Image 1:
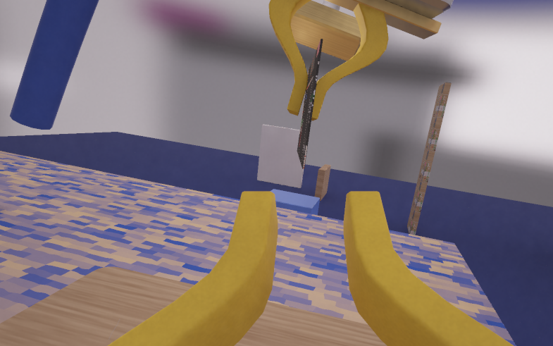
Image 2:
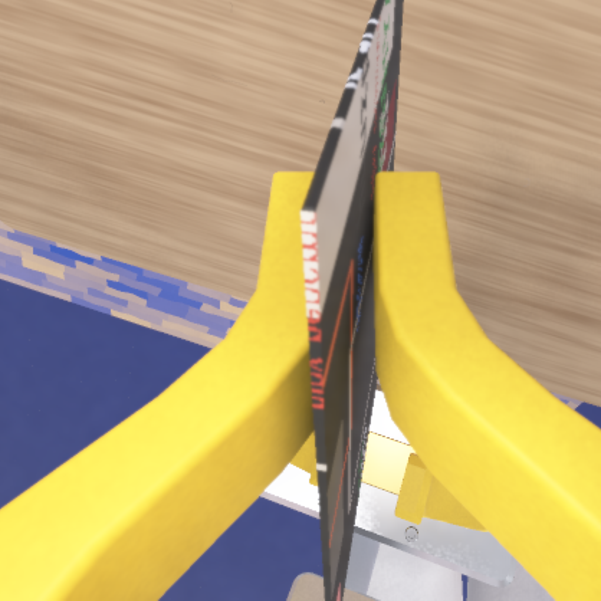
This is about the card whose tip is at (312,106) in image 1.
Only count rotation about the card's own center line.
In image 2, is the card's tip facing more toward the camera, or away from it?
Away
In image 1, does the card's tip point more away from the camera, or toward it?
Toward
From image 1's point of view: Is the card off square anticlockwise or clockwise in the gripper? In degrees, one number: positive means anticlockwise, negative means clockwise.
10
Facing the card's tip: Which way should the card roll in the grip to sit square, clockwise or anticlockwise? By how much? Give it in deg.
10° clockwise
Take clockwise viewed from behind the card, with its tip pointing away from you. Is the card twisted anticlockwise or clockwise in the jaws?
Clockwise
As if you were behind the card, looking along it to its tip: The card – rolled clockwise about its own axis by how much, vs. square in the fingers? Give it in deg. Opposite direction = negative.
10
